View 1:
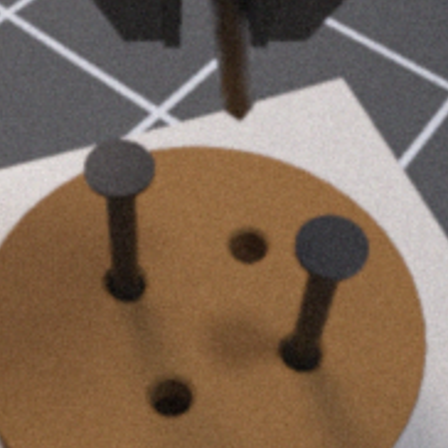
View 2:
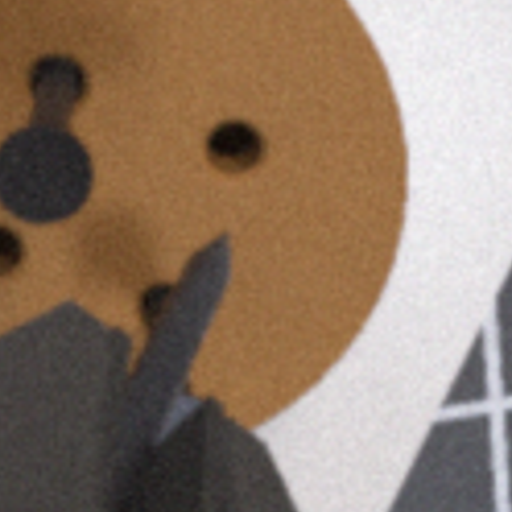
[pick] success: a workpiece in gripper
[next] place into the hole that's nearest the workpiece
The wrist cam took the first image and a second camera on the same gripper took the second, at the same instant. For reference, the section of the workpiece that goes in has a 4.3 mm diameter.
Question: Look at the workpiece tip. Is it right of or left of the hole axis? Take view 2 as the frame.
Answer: left

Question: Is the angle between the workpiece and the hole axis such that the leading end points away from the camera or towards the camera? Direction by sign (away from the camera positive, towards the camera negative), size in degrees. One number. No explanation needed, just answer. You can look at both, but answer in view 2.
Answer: -7

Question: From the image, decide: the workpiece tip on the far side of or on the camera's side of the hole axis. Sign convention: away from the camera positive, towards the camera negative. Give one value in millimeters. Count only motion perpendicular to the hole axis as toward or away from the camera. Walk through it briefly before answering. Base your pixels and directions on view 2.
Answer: View 2: leading end at (226, 234), hole at (234, 150)
View 1: leading end at (239, 119), hole at (249, 245)
Let g be the gap along the axis, d the offset away from view 2's camera, and s the offset to the right in view 2
s ≈ -2.4 mm
In view 2 it looks 7.4 mm out along the axis: 0.31 g + 0.95 d + 0.02 s = 7.4
In view 1 it looks 16.9 mm out along the axis: 0.54 g - 0.4 d + 0.74 s = 16.9
Solving: g = 32.5 mm, d = -2.8 mm
So: -2.8

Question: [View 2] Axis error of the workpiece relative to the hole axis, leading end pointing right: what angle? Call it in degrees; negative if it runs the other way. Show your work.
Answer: Leading end at (226, 234)
30 mm back along its center line: (131, 432)
If it were straight, that would be at (250, 379)
The difference has a component of 129.5 px left
At about 13.3 px/mm, that's 129.5 / 13.3 = 9.7 mm
Its tail end leans asin(9.7 / 30) = 19° that way, so its leading end points right
So: 19

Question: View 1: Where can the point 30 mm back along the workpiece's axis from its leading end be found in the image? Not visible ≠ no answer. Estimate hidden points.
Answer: (230, 18)

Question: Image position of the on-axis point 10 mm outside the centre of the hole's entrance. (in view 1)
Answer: (253, 211)

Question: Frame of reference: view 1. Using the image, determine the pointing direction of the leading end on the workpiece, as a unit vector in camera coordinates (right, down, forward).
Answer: [0.10, 0.47, 0.88]

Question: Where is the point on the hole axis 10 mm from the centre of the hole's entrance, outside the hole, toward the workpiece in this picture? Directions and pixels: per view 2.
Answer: (240, 179)

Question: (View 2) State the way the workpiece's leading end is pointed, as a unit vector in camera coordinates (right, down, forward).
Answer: [0.22, -0.55, 0.81]

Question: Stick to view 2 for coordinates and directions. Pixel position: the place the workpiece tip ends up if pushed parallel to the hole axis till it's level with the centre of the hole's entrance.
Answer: (208, 131)

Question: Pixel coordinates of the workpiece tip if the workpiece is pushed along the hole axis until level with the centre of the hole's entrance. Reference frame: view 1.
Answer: (226, 246)

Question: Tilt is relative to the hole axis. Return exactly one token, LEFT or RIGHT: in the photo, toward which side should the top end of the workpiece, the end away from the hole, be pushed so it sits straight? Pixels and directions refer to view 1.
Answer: RIGHT

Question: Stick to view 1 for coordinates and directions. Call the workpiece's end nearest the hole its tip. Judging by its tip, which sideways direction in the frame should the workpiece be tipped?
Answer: Left
